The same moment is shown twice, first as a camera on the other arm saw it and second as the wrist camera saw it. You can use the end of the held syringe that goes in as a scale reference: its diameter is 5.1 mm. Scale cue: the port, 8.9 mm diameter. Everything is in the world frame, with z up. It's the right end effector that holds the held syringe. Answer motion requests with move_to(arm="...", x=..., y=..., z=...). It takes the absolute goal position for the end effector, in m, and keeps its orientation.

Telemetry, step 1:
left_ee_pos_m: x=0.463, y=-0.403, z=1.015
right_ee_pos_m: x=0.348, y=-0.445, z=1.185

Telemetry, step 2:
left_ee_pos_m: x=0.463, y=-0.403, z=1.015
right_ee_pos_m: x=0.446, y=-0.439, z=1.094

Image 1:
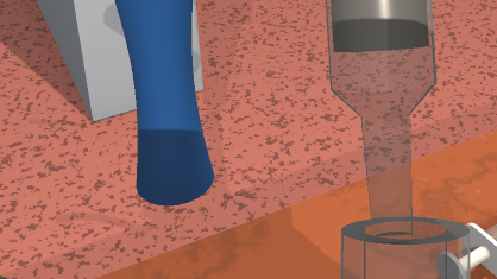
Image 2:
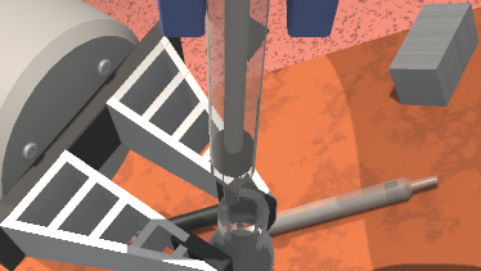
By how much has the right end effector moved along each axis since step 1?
x=0.098, y=0.006, z=-0.091
